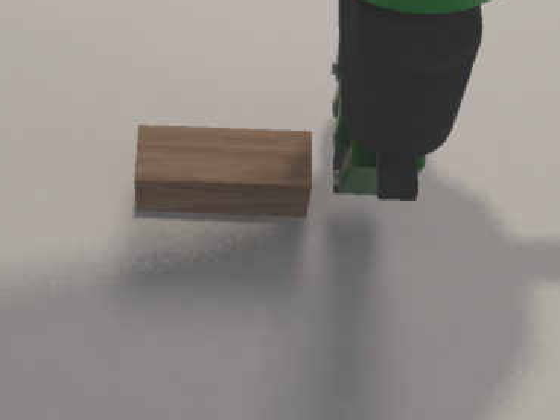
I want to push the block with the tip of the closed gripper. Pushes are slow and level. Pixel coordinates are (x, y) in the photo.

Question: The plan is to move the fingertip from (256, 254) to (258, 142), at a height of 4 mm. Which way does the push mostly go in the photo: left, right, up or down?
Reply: up

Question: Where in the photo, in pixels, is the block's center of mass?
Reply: (223, 171)

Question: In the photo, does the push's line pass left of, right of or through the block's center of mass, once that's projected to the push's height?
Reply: Right of it

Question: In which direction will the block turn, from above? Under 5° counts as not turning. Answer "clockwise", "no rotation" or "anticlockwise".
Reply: anticlockwise
